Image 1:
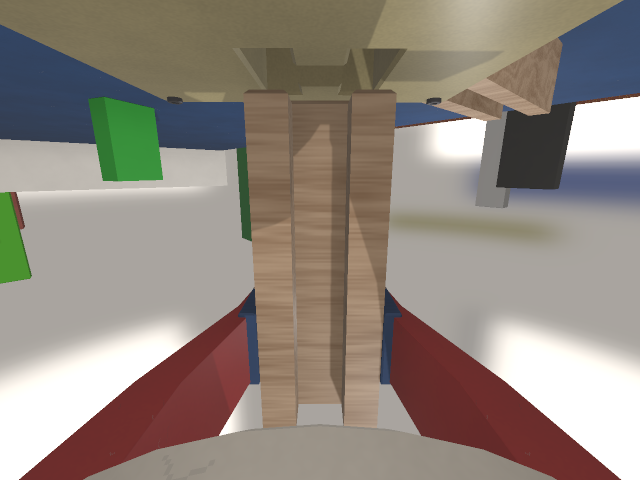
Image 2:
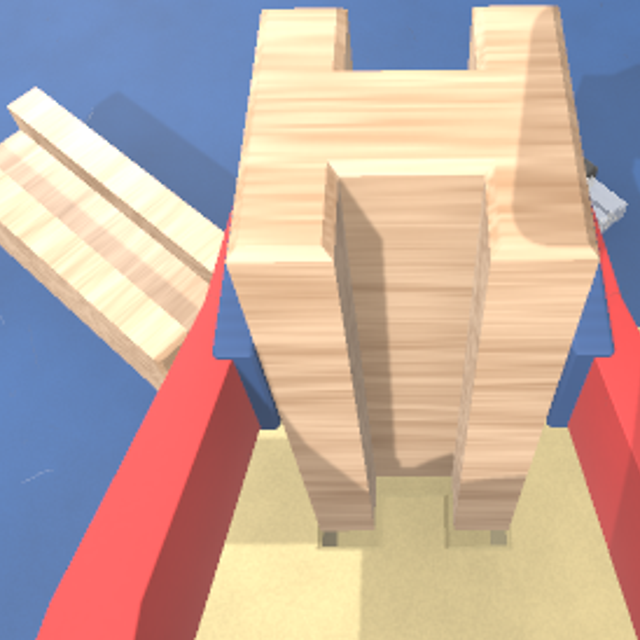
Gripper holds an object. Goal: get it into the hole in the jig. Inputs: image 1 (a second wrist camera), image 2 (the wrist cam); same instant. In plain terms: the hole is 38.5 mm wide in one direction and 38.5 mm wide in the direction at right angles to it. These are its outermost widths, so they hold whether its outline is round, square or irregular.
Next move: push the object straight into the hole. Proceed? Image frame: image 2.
Yes. It's lined up and straight, so slide it straight in.
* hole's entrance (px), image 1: (319, 77)
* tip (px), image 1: (319, 106)
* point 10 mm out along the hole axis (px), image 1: (319, 113)
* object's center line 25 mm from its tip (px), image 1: (319, 188)
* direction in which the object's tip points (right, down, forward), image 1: [0.00, -0.97, -0.23]
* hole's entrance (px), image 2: (413, 453)
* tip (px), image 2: (413, 441)
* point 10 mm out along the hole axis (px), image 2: (413, 437)
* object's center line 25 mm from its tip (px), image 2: (413, 394)
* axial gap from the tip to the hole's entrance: 8.0 mm
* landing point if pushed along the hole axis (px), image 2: (413, 454)
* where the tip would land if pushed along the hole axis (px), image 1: (320, 77)
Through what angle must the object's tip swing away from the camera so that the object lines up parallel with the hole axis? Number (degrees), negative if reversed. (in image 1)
0
